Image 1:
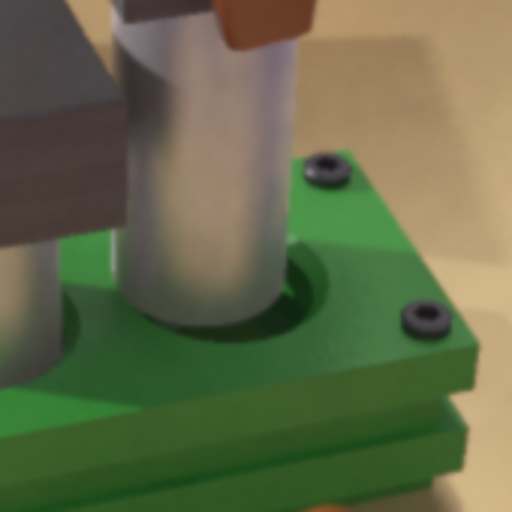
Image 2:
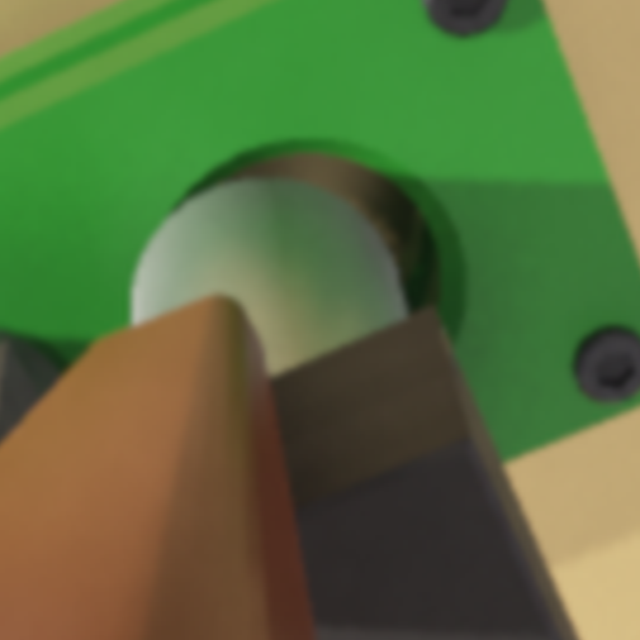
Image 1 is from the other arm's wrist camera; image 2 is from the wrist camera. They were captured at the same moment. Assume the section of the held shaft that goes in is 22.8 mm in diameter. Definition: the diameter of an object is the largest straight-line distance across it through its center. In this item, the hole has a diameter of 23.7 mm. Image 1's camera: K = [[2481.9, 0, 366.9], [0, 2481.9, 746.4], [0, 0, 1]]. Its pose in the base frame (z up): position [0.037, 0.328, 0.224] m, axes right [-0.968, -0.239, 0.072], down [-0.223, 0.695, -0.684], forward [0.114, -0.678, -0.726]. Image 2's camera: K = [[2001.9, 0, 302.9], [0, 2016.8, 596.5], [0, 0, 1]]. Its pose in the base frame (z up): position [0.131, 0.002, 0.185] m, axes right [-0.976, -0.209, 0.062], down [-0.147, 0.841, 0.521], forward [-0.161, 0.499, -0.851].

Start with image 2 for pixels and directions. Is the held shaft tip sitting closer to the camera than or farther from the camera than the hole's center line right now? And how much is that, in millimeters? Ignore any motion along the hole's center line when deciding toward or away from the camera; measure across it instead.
0.1 mm farther

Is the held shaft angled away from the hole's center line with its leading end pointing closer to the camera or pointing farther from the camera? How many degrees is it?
0°

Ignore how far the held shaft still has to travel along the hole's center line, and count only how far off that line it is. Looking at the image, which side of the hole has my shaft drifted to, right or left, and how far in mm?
Left, 3.6 mm

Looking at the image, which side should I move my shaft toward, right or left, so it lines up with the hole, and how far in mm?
Right, 3.6 mm

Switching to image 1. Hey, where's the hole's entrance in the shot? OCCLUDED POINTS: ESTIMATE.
(225, 279)

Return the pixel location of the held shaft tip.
(198, 273)

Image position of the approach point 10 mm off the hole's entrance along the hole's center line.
(228, 215)

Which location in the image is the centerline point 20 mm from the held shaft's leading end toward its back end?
(202, 143)

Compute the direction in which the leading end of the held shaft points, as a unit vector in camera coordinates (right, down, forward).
[-0.07, 0.68, 0.73]

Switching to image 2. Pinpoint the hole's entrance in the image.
(307, 295)

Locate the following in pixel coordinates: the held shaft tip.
(266, 307)

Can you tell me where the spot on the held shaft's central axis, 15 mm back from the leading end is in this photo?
(275, 383)

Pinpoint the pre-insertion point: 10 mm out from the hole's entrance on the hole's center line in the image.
(315, 344)

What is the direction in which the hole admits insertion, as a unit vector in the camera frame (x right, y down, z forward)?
[-0.06, -0.52, 0.85]

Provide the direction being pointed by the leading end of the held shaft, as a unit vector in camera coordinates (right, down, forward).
[-0.06, -0.52, 0.85]

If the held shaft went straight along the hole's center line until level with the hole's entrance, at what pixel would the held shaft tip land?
(265, 302)

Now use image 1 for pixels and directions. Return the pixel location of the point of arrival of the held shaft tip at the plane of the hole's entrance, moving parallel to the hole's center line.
(198, 279)

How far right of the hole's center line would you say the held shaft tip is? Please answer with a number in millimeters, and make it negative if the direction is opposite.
-3.6

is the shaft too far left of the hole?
yes
